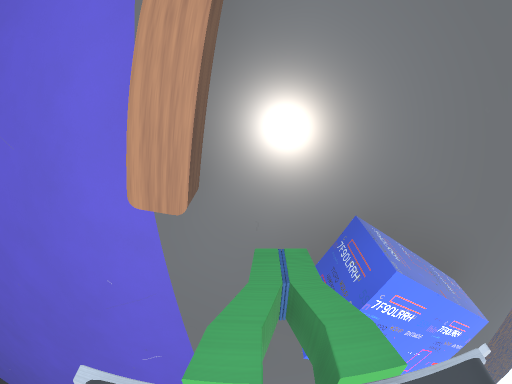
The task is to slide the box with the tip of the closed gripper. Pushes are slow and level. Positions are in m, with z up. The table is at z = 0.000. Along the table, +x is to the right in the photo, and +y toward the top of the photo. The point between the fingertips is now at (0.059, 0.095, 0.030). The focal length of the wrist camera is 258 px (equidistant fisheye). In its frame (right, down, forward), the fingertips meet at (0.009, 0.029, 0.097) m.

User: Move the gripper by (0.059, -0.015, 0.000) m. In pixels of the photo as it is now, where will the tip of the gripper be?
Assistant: (400, 284)

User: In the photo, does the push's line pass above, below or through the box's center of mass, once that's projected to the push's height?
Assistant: Above it

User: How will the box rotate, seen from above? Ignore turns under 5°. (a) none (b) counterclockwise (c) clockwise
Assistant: c

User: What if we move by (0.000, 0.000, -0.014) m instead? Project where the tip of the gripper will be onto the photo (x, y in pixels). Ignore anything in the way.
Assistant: (277, 247)

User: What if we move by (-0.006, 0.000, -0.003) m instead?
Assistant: (265, 263)
